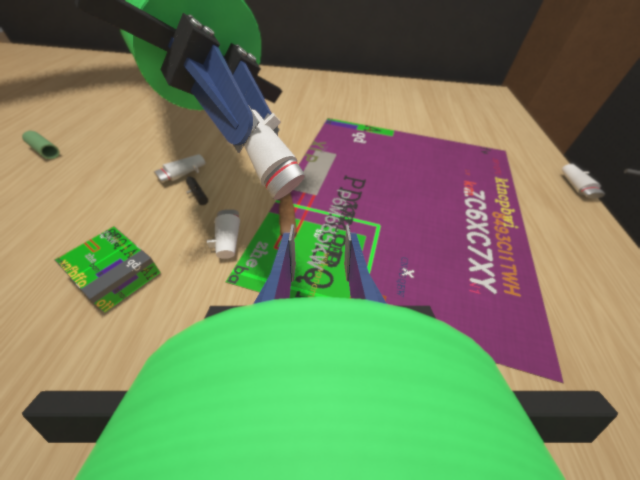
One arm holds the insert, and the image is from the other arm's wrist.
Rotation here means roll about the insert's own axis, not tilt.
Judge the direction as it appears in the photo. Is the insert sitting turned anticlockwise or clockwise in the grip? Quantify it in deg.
17° clockwise
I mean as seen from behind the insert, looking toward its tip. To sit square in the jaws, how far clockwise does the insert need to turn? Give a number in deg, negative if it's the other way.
17
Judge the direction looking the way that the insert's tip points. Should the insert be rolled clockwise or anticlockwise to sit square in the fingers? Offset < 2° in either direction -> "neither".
clockwise
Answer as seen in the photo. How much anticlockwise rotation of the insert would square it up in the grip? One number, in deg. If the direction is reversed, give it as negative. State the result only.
17
